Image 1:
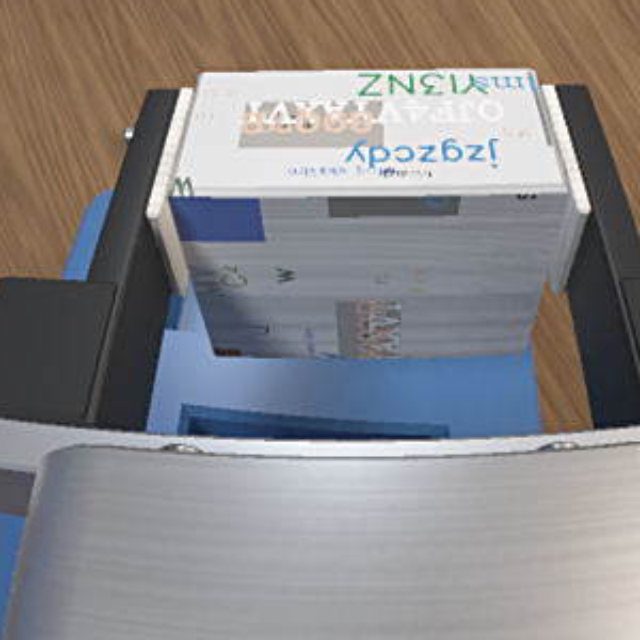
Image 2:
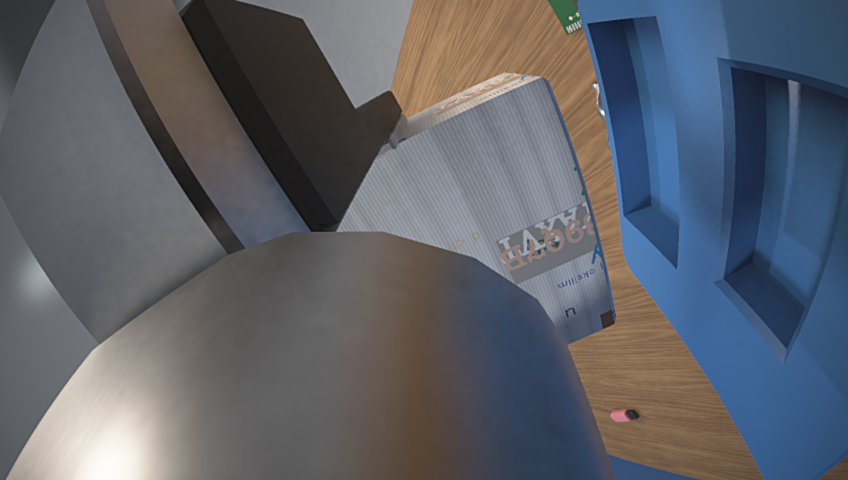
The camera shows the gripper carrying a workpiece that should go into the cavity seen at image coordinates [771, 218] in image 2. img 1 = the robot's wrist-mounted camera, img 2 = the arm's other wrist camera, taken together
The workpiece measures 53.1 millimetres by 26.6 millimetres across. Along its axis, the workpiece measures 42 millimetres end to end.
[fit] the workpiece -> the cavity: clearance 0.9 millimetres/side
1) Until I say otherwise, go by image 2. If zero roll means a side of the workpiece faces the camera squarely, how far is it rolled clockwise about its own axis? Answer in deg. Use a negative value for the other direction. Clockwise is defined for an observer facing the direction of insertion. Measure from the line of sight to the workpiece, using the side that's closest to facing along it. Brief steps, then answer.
Across its leading end, its midline runs from [526, 77] to [596, 284]
Square to the camera, that would run from [517, 87] to [614, 306]
So it's rolled about 28° clockwise
=> 28

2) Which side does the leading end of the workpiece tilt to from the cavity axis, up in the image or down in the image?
Up

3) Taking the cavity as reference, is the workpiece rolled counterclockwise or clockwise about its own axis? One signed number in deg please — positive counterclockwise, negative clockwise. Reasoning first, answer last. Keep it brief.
Across its leading end, its midline runs from [526, 77] to [596, 284]
Matched to the cavity, that would run from [527, 77] to [595, 282]
So it's rolled about 1° counterclockwise
=> 1

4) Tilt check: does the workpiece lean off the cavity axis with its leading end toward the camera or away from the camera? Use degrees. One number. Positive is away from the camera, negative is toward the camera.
-4

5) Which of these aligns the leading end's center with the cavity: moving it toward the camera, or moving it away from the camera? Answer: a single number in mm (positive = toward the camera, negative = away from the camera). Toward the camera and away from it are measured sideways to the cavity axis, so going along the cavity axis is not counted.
13.6
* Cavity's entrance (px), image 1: [310, 485]
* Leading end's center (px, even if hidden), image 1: [369, 299]
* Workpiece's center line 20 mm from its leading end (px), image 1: [368, 227]
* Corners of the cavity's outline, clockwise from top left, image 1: [189, 412], [440, 432], [443, 554], [169, 534]
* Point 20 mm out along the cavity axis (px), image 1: [315, 448]
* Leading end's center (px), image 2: [571, 194]
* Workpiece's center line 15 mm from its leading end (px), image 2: [506, 223]
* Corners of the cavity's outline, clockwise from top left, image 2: [724, 68], [843, 100], [781, 353], [718, 281]
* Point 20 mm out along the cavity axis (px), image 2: [705, 251]
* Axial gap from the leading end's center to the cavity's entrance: 38.1 mm
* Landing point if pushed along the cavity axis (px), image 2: [706, 148]
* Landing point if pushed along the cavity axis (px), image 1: [351, 394]
